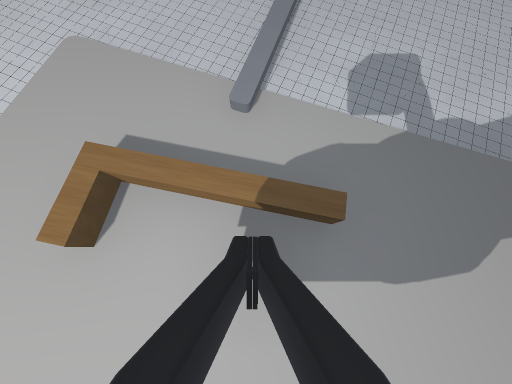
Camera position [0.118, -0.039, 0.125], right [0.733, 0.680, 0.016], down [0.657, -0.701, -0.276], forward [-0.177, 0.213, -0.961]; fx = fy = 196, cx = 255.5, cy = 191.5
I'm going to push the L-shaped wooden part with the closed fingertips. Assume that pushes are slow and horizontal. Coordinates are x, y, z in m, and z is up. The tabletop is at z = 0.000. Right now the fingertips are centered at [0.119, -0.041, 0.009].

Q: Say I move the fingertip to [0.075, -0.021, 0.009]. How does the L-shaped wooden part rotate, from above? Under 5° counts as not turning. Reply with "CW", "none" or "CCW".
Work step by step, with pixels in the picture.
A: The push goes from [252, 251] to [222, 176].
In the picture, it goes mostly up.
The center of mass is at [185, 188].
The push's line passes right of the center of mass.
Pushing up, right of the center of mass, turns it counterclockwise.
Answer: CCW

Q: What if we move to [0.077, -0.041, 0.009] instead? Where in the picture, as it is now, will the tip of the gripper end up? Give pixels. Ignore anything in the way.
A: [201, 202]

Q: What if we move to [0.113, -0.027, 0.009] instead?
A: [261, 226]

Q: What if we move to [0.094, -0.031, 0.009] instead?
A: [233, 209]

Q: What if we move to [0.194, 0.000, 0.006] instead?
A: [401, 290]

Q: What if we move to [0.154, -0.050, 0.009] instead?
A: [289, 312]
